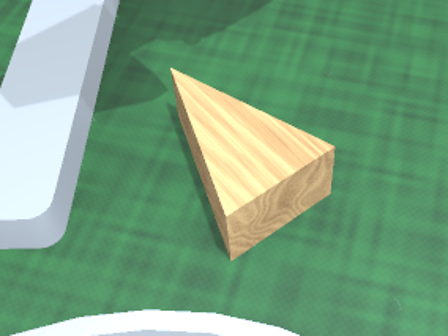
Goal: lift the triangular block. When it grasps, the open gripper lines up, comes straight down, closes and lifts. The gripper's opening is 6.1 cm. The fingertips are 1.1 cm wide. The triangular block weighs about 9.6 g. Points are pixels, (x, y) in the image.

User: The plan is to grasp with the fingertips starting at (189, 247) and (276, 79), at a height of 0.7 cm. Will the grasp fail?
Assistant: No.
